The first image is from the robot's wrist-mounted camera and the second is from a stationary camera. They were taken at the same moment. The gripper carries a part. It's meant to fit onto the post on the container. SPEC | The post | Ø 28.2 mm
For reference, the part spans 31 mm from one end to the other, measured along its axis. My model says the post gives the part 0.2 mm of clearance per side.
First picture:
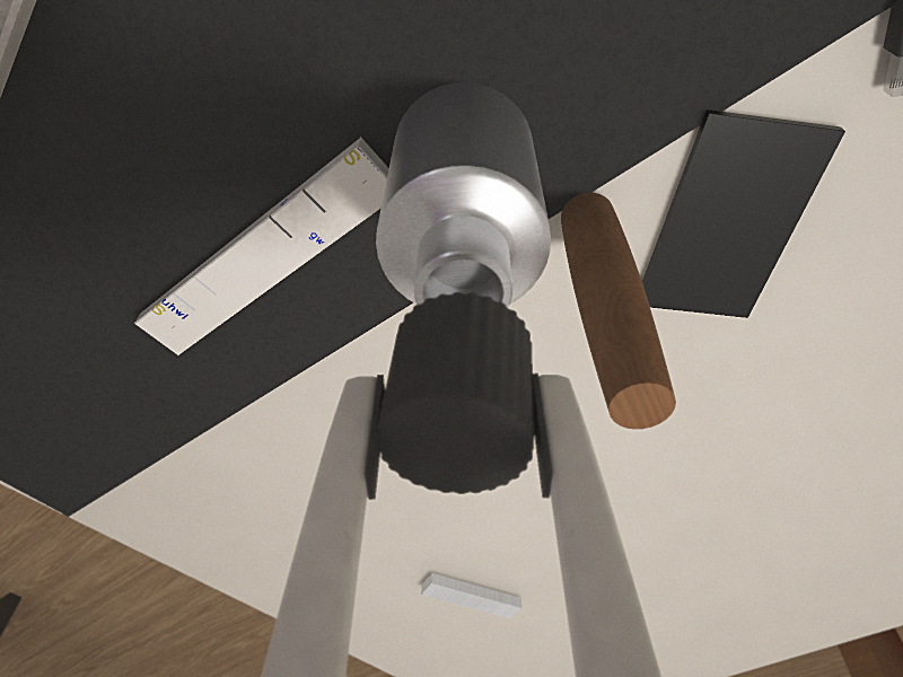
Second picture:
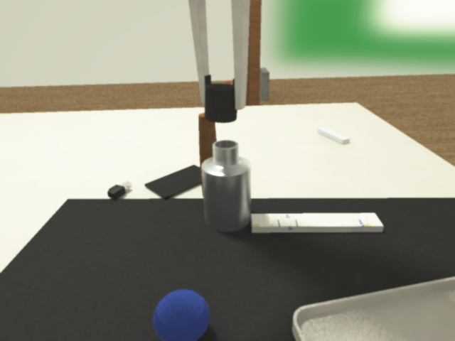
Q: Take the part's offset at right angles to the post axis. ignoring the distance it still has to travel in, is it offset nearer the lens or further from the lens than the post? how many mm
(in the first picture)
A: nearer the lens, 6.8 mm

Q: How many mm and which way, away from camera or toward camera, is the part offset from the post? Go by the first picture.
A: 6.8 mm toward the camera.
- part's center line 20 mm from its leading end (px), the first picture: (457, 407)
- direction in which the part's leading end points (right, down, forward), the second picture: [-0.05, 0.89, 0.45]
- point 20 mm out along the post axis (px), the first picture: (463, 339)
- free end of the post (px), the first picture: (463, 293)
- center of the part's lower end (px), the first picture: (463, 345)

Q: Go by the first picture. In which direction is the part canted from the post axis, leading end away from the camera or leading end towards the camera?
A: towards

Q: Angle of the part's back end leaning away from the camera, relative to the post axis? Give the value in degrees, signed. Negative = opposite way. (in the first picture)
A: +3
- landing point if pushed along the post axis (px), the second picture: (221, 146)
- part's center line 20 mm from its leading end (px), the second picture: (221, 98)
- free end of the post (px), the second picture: (225, 144)

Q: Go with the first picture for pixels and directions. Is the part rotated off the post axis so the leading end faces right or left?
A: right

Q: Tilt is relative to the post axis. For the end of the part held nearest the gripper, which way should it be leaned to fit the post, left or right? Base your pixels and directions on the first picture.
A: right
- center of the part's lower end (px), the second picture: (220, 118)
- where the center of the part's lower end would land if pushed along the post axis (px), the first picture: (463, 274)
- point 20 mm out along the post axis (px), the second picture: (225, 126)
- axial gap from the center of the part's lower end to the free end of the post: 30.5 mm
